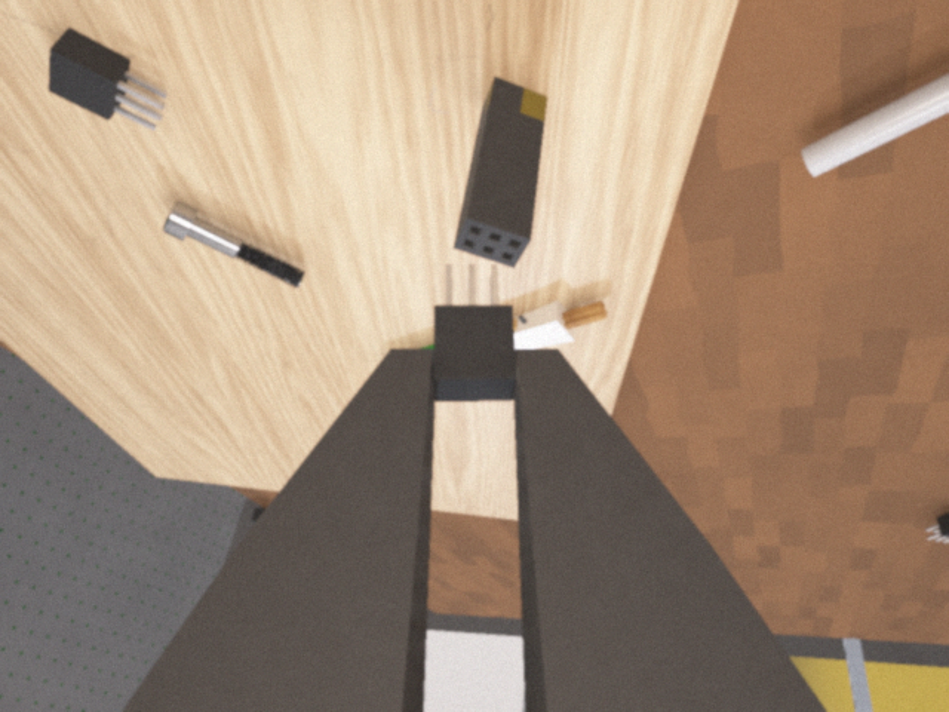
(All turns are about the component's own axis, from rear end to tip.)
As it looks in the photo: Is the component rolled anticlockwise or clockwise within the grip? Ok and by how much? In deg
clockwise, 1°
